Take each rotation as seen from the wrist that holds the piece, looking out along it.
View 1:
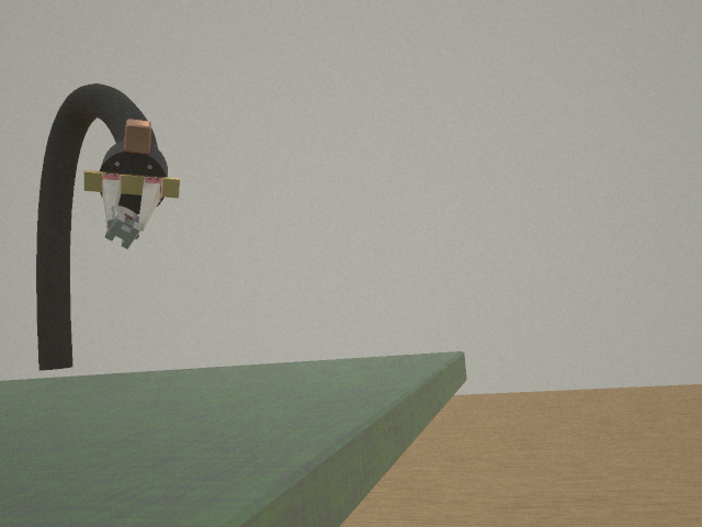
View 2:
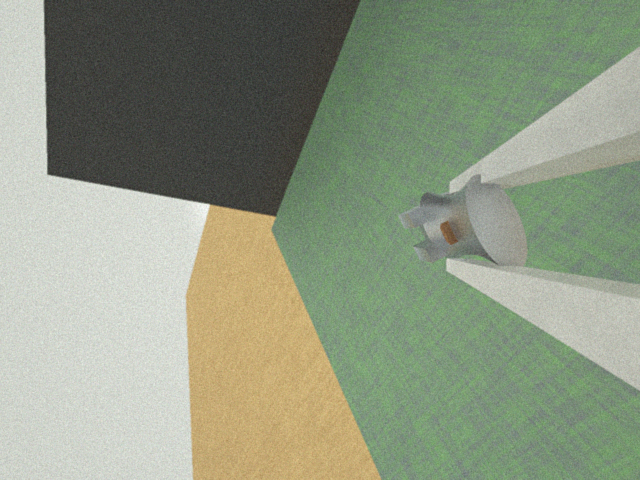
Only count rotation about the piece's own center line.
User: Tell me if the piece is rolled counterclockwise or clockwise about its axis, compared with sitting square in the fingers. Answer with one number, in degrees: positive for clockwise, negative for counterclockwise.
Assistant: -28
